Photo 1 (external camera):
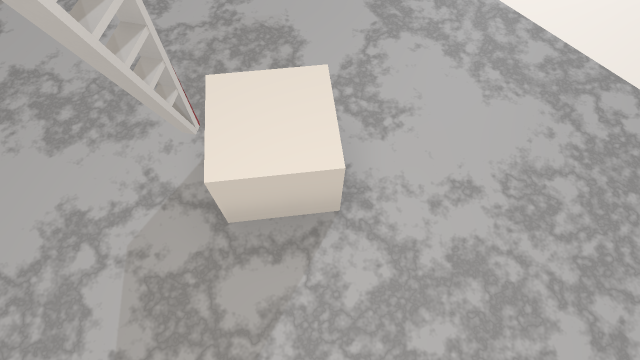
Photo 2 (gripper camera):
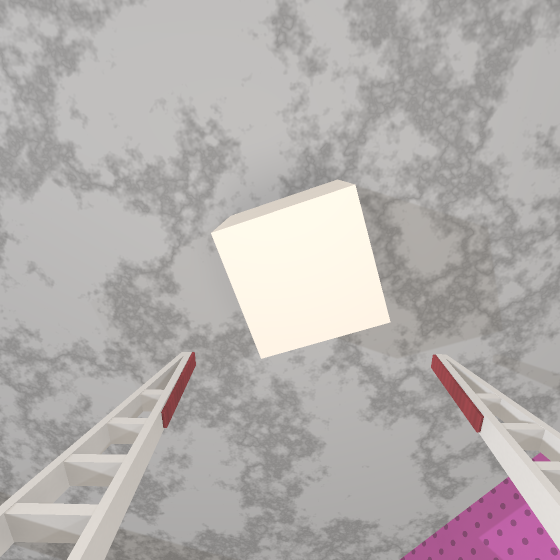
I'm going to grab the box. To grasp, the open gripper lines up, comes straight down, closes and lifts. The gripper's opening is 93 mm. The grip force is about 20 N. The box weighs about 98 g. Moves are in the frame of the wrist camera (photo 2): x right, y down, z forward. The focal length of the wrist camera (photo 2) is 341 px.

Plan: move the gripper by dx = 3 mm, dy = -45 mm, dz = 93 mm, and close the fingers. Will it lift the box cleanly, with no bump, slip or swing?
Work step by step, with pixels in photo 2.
Open fingertips: (233, 259) and (373, 260)
Their height above the table: 20 mm
Way in: clear.
The fingers overlap it by 44 mm from their tips.
Width at the pads: 82 mm
Once gripped, the pads press on it about 20° from head-on.
Weight: about 98 g
Center of mass: (301, 263), 3 mm horizontally from the middle of where it's gripped
The pads can hold that.
Answer: Yes.
